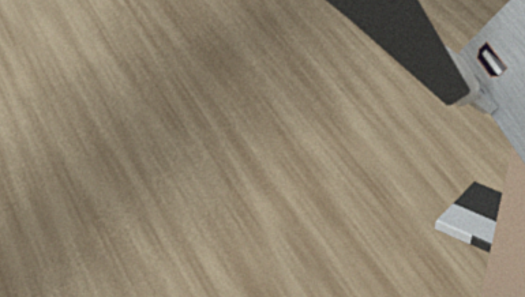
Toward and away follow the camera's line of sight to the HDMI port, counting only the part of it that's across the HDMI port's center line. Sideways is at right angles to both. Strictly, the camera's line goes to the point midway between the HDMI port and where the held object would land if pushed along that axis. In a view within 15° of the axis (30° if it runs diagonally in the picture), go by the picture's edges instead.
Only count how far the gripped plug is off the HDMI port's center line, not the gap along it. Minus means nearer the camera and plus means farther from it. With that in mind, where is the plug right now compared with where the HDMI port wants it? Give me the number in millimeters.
-8.7 mm
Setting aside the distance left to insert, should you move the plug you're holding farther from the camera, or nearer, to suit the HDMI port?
Farther
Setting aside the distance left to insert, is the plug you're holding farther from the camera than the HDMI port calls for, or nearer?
Nearer
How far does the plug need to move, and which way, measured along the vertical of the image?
9.2 mm toward the top
